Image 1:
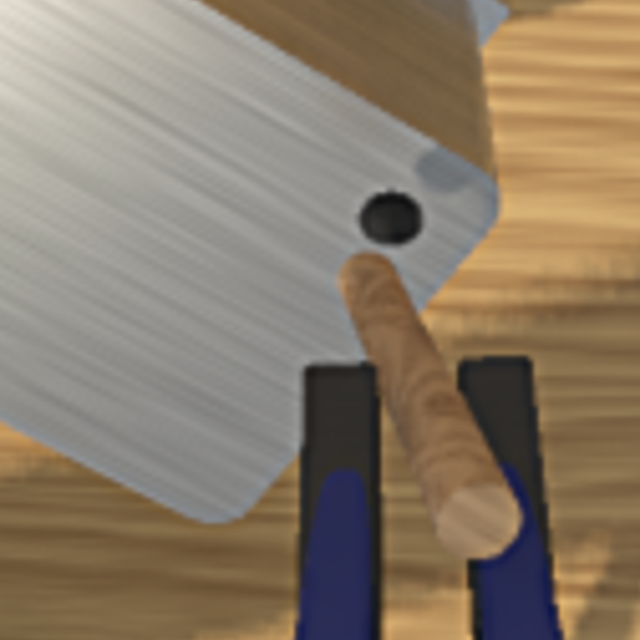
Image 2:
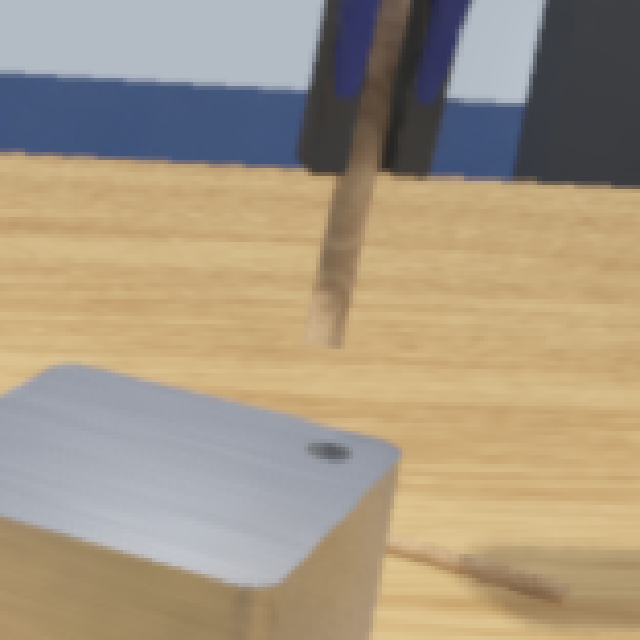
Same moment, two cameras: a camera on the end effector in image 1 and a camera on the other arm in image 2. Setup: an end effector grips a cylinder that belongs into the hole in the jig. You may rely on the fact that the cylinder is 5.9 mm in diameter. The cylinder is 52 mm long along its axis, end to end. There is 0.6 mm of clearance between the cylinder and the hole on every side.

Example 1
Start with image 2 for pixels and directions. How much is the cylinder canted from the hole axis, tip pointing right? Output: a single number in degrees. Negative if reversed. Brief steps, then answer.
Tip at [321, 345]
50 mm back along its center line: [391, 8]
If it were straight, that would be at [371, 4]
The difference has a component of 20.5 px right
At about 7.13 px/mm, that's 20.5 / 7.13 = 2.9 mm
Its rear end leans asin(2.9 / 50) = 3° that way, so its tip points left
=> -3
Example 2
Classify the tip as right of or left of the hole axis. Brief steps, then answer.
Tip at [321, 345], hole at [329, 451]
Gap along the axis ≈ 15.8 mm
Pushed straight in, it lands at [307, 443]
Its miss has a component of 22.8 px left
Scale that way ≈ 6.68 px/mm
Offset = 22.8 / 6.68 = 3.4 mm
=> Left
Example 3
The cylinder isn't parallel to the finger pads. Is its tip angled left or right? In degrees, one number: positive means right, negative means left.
-9
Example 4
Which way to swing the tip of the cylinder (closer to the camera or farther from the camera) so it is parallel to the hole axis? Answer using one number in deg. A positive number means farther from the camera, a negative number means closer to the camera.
18
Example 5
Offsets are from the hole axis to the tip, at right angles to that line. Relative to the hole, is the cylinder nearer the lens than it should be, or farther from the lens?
Farther
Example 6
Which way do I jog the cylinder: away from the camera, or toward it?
toward
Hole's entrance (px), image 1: [391, 219]
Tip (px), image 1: [367, 279]
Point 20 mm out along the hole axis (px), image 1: [394, 330]
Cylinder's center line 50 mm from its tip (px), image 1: [471, 506]
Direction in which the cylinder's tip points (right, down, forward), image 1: [-0.13, -0.24, 0.96]
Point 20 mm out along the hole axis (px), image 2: [348, 326]
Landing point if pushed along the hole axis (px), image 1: [367, 194]
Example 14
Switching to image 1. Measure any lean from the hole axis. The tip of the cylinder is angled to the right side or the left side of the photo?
It is angled to the left side.
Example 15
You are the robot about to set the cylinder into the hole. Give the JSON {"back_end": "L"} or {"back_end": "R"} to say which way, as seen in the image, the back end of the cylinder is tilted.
{"back_end": "R"}
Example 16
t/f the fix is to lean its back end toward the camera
false
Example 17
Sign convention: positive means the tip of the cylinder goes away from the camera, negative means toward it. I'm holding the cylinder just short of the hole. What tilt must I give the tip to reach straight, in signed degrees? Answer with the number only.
-16
